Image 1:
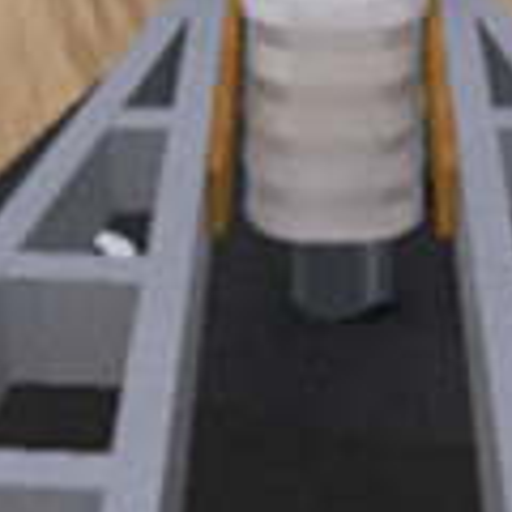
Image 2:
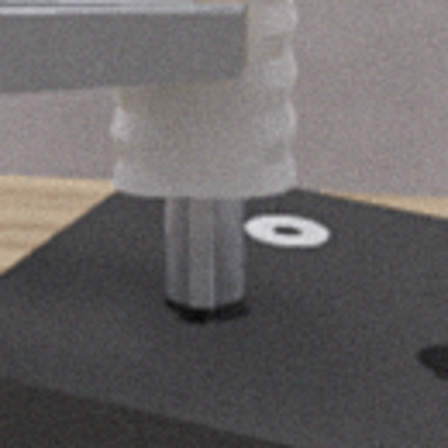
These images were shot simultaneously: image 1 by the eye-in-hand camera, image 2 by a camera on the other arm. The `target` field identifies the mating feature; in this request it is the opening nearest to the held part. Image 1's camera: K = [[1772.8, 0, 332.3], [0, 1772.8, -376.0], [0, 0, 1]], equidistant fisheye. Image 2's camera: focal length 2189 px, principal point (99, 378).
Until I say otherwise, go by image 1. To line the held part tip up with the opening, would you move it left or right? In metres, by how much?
Right, 0.0015 m

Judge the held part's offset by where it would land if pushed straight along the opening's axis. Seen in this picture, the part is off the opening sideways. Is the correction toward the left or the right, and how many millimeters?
Toward the right, 1.5 mm

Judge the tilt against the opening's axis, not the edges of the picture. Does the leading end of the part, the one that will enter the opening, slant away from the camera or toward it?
away

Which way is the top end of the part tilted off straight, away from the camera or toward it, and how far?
Toward the camera, 6.3 degrees

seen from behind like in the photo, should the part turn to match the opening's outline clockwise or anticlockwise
clockwise

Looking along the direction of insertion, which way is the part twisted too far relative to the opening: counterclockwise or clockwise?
counterclockwise
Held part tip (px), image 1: (334, 296)
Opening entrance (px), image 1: (348, 300)
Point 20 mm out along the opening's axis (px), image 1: (360, 124)
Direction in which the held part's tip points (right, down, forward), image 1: [0.00, 0.97, 0.23]
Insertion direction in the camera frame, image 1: [-0.06, 0.99, 0.13]
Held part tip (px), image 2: (205, 294)
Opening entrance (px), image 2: (207, 305)
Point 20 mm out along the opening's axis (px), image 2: (225, 130)
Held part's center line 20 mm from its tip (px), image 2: (204, 116)
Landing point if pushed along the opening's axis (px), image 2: (204, 300)
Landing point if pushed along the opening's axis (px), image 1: (334, 302)

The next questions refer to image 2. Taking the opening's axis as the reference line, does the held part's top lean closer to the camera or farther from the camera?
Farther
